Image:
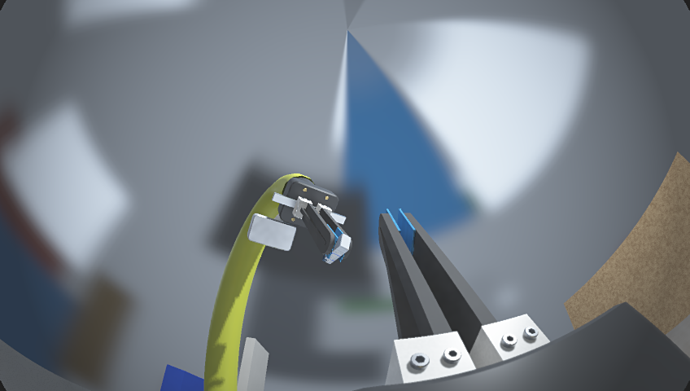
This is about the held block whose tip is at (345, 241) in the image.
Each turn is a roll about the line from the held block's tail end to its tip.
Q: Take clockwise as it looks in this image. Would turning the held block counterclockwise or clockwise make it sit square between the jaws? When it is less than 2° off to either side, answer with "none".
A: Counterclockwise
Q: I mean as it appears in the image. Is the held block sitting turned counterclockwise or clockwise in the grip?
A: Clockwise
